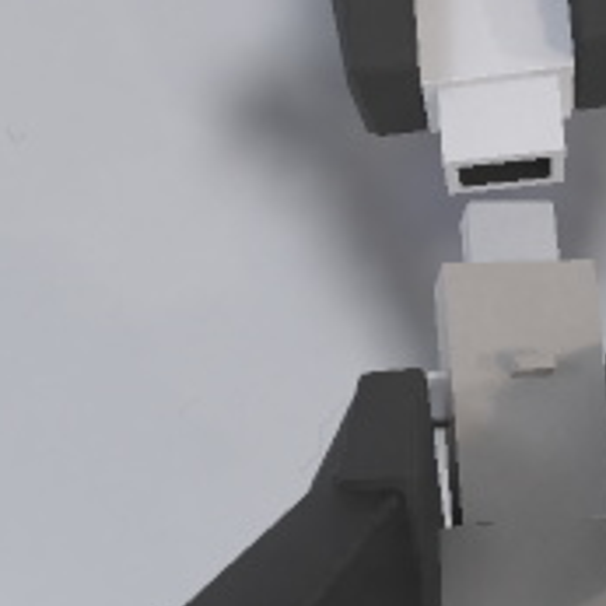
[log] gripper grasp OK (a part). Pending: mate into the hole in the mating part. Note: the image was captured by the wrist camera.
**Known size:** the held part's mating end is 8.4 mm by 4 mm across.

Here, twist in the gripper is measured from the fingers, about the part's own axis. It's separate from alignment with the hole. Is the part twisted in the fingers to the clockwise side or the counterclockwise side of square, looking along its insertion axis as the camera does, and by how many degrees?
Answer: the clockwise side, 13 degrees

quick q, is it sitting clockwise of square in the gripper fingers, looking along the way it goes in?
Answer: yes

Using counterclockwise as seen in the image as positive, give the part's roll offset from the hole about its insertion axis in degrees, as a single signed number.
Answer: -13
